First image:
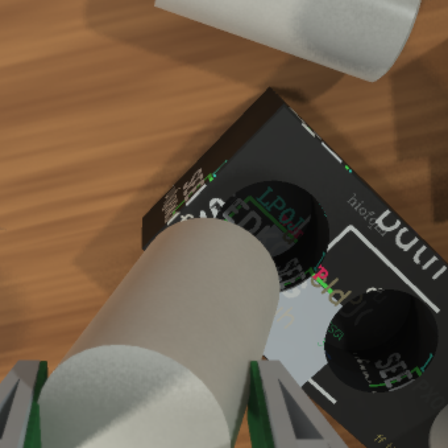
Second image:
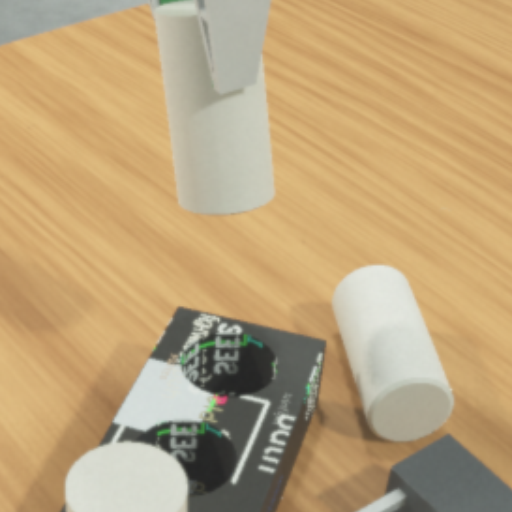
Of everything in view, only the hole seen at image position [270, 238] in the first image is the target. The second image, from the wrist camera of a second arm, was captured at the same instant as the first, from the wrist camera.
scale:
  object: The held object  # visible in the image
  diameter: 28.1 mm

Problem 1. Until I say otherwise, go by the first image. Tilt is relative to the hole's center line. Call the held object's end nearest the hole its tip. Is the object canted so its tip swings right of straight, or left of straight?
Right
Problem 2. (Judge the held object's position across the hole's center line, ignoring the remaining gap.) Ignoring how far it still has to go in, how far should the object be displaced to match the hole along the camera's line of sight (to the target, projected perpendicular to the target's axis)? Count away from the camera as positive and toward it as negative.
+11 mm
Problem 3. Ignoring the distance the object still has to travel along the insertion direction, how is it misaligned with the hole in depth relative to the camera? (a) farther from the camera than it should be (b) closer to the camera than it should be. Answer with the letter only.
b
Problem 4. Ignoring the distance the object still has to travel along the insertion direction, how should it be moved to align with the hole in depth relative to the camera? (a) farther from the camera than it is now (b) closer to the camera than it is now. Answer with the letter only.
a
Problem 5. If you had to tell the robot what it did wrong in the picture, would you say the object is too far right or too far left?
I'd say it's too far left.
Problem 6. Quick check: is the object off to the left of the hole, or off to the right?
It's off to the left.
